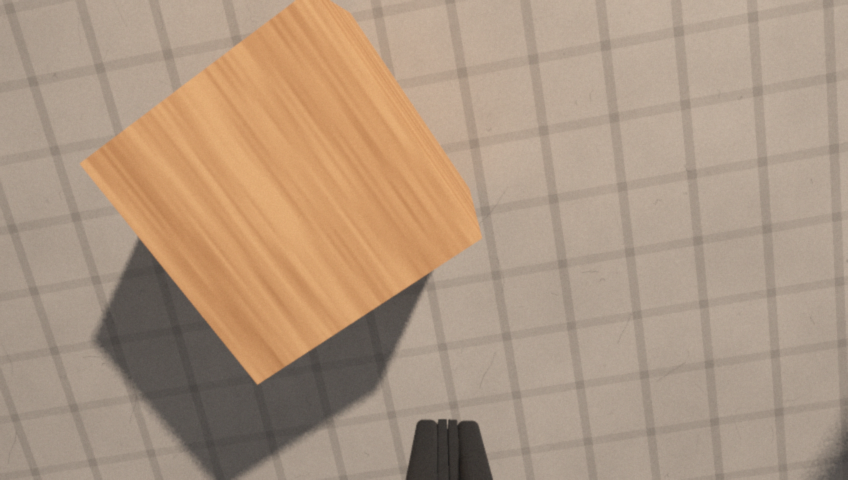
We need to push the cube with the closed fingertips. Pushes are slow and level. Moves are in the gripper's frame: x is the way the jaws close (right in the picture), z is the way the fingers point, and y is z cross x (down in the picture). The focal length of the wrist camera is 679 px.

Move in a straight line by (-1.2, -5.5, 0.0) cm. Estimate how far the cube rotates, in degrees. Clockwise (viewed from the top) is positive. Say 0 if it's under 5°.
-19

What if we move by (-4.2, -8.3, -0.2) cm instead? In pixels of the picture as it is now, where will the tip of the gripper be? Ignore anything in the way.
(263, 95)

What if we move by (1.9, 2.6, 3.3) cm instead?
(504, 454)

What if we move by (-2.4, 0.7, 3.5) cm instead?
(367, 393)

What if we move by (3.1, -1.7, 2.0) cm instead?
(560, 344)

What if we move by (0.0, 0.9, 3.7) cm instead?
(445, 397)

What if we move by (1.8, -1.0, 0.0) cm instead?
(521, 400)

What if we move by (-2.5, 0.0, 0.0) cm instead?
(346, 432)
